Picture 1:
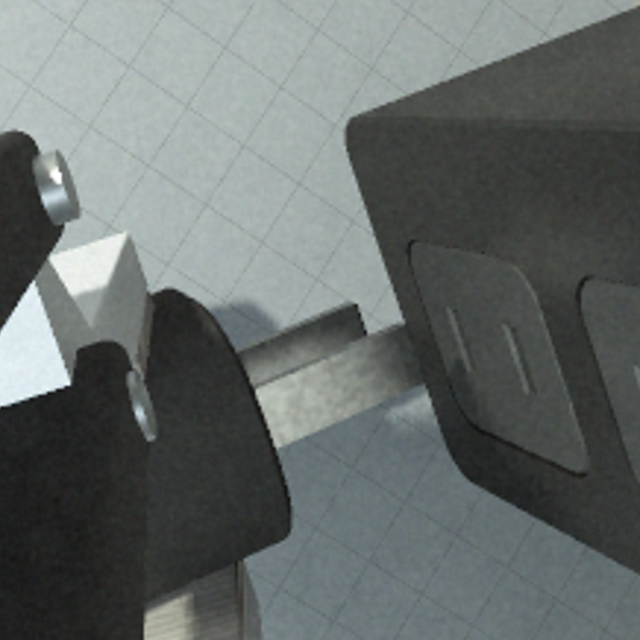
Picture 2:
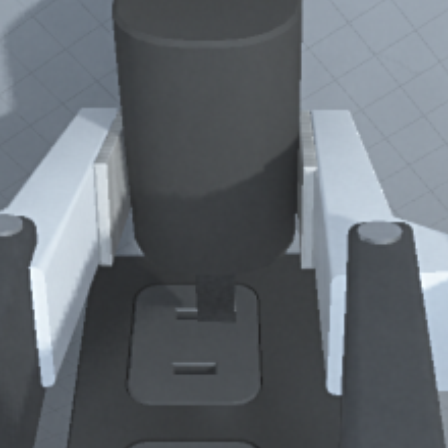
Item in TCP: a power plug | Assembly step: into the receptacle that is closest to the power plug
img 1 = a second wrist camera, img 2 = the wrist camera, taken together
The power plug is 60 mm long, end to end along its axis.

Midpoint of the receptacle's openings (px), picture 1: (490, 351)
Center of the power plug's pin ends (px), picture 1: (388, 339)
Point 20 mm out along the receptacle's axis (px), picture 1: (317, 428)
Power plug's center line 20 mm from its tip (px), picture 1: (213, 414)
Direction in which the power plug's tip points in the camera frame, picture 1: [0.91, -0.34, 0.24]
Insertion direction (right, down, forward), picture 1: [0.91, -0.34, 0.24]
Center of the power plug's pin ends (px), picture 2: (218, 292)
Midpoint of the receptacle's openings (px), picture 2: (194, 340)
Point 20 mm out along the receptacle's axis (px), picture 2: (189, 262)
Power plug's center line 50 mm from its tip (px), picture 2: (209, 48)
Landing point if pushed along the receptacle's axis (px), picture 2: (220, 325)
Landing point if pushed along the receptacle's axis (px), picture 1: (461, 307)
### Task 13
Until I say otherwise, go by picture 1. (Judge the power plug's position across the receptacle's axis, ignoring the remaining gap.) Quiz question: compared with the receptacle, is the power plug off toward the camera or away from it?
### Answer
Away from it
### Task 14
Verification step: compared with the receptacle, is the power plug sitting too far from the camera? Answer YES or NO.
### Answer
YES
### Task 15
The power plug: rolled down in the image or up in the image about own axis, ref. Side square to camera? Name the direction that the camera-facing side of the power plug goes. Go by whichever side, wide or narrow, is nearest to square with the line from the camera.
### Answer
Down
